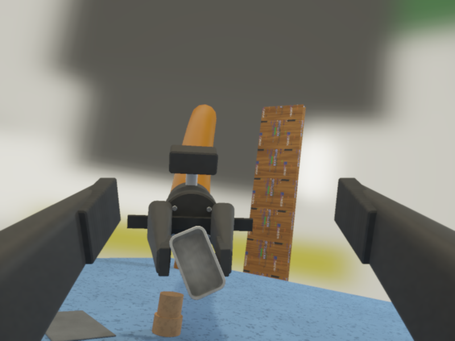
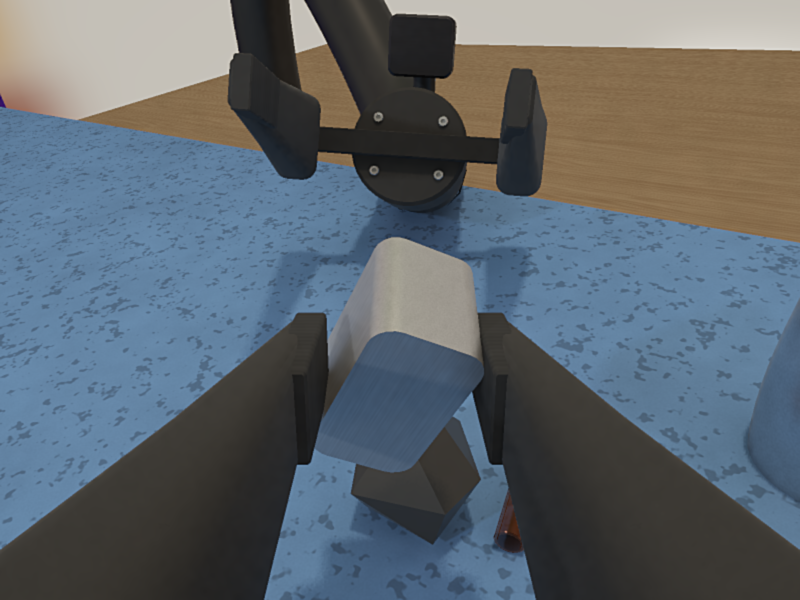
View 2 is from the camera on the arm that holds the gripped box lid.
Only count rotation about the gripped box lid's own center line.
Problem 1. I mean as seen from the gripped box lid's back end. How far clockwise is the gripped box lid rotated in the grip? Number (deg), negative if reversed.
24.0
